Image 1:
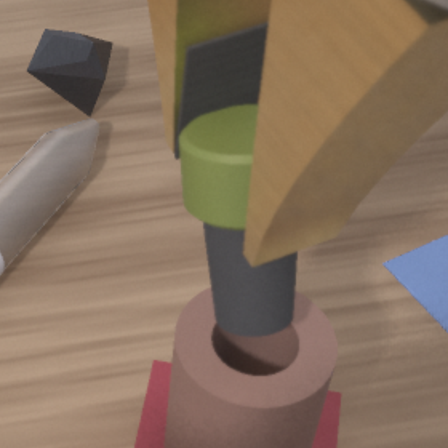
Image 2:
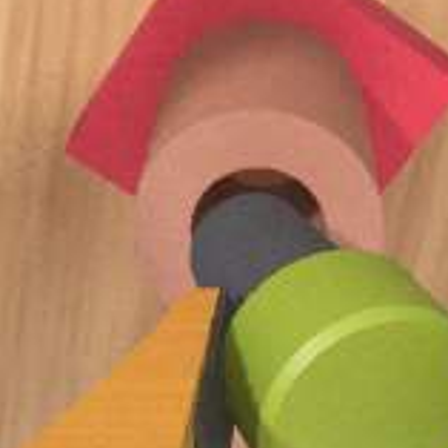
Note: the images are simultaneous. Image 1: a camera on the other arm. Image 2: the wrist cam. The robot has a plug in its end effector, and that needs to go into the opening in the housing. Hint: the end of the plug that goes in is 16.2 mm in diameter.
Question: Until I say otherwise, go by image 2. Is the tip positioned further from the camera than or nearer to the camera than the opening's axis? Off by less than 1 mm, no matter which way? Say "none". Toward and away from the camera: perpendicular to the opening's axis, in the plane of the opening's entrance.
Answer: nearer
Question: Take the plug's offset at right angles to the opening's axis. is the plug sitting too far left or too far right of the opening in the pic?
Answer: too far left
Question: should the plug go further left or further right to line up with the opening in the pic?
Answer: further right
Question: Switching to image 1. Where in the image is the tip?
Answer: [254, 315]
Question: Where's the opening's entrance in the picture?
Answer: [255, 340]
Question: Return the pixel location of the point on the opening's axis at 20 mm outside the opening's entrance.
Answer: [268, 271]
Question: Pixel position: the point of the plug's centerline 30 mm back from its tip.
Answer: [248, 164]
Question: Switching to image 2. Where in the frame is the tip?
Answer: [248, 250]
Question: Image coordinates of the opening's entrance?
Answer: [258, 232]
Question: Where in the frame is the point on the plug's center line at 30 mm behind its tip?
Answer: [351, 385]
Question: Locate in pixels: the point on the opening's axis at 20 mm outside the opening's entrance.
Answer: [255, 307]
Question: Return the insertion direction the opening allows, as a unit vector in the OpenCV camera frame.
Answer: [-0.05, -0.49, 0.87]
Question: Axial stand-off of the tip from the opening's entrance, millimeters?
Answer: 9.7 mm
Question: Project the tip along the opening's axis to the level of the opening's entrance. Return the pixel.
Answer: [250, 216]
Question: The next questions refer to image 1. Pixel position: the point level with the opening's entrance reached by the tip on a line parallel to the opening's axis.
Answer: [248, 347]
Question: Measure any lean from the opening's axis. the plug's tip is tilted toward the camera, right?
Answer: yes
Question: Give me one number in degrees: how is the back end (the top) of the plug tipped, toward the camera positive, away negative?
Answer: -17.6°
